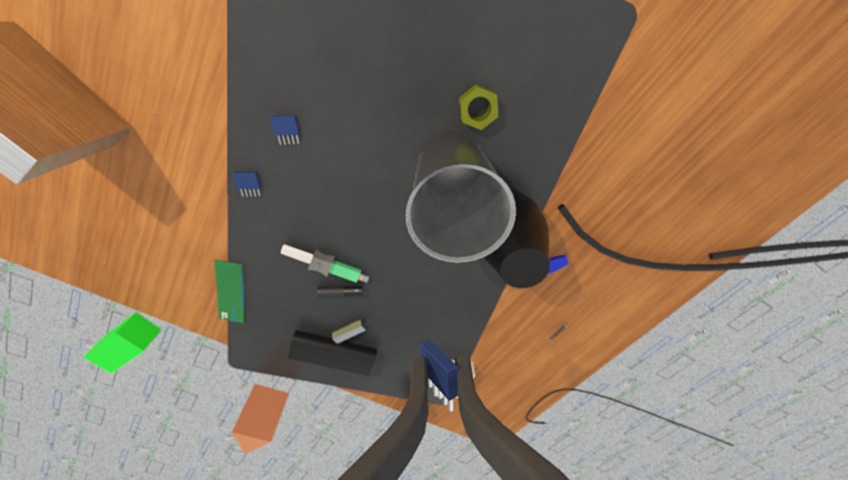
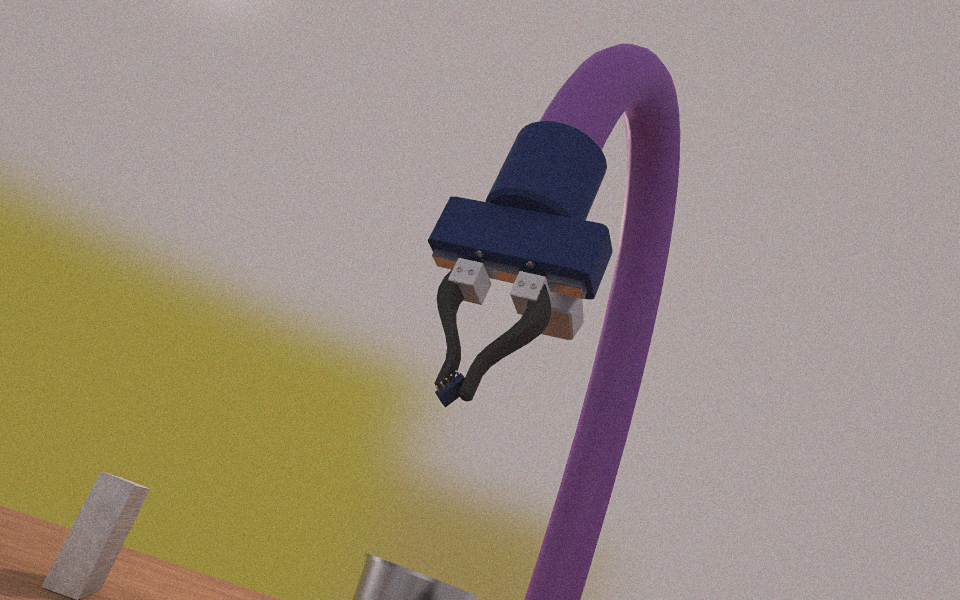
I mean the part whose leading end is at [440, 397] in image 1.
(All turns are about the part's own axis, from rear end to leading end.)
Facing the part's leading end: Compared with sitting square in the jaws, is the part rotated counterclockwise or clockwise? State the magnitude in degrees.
32° clockwise
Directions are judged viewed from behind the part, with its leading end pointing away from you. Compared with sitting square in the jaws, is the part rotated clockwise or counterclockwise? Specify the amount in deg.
32° counterclockwise
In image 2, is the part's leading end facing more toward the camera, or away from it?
Toward
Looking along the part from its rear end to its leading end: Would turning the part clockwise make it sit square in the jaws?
Yes
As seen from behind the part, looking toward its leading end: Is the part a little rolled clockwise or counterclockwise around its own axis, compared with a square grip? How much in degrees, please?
32° counterclockwise
